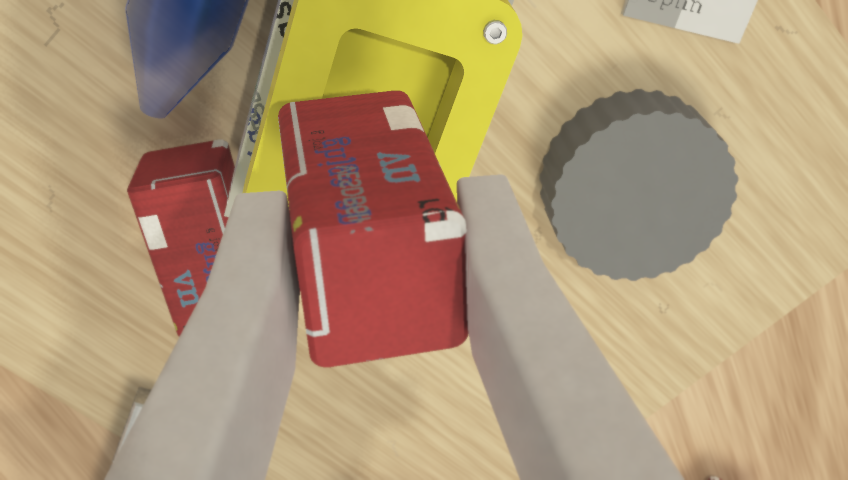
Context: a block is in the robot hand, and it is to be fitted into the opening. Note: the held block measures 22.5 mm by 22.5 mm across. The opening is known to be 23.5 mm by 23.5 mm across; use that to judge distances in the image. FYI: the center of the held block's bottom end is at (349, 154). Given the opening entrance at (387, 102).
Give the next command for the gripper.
Tilt the block's tail end 5.5° left, pivoting on its tip. Roll it 21.8° clockwise, as seen from its tail end. Shift the block 7.7 mm right and 4.1 mm to the near side. Then push it straight in.
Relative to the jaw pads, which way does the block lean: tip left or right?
Left
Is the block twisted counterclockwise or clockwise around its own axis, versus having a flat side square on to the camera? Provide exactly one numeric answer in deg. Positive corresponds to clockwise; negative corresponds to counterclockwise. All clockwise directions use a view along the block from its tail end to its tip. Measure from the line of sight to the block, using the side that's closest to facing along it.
8.3
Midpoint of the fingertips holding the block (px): (376, 232)
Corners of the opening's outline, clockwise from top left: (344, 24), (468, 62), (427, 174), (308, 142)
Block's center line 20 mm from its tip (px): (363, 209)
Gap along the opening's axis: 12.5 mm
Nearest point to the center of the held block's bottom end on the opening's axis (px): (391, 129)
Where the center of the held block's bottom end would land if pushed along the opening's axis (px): (348, 126)
